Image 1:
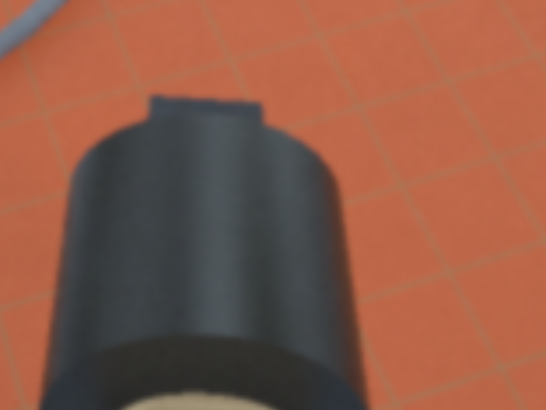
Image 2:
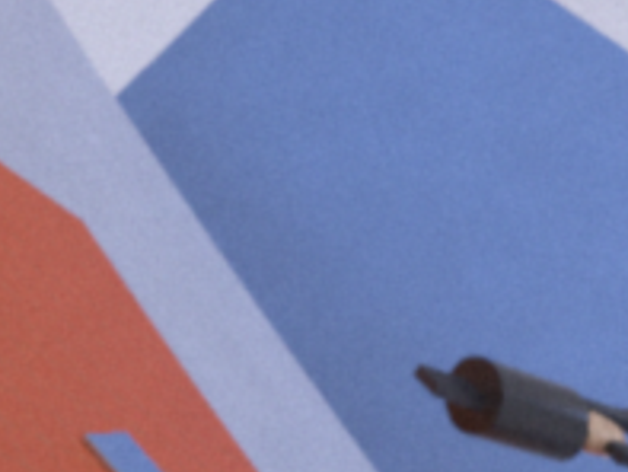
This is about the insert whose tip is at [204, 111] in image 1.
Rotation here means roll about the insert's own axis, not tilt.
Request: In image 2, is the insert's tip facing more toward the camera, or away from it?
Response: Toward
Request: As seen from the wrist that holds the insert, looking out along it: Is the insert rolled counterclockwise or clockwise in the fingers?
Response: Clockwise
